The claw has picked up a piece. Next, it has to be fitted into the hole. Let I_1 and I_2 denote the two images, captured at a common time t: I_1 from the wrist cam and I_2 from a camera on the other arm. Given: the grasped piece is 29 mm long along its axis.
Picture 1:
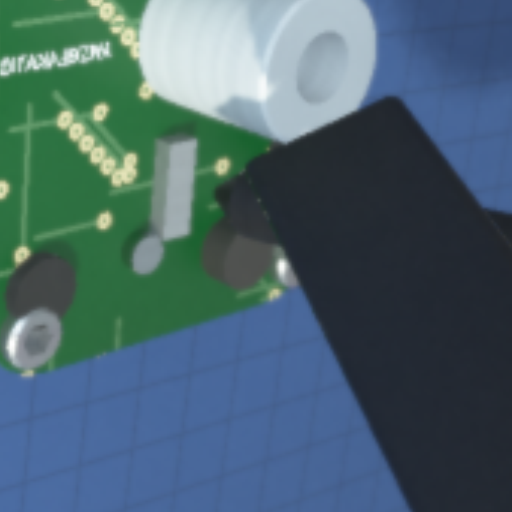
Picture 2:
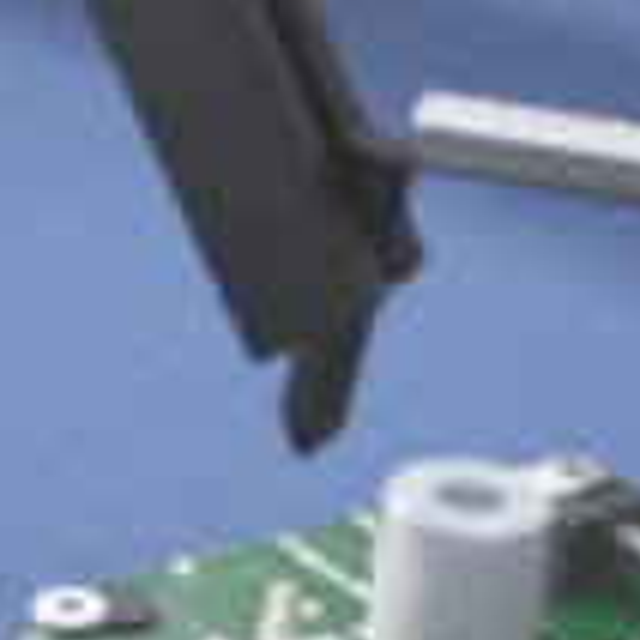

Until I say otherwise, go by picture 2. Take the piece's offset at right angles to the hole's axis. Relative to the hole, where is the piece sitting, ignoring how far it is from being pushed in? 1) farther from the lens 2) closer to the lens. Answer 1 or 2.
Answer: 1

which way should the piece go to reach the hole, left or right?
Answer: right

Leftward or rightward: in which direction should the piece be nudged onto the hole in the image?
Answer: Rightward

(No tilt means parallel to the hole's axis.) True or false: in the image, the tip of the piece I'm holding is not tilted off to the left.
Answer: False

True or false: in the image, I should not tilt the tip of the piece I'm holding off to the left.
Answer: True

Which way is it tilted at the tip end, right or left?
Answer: left

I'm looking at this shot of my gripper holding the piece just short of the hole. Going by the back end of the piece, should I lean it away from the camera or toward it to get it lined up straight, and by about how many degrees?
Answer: Toward the camera, 4°

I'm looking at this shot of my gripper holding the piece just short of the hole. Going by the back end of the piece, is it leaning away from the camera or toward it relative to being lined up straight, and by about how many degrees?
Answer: Away from the camera, 4°
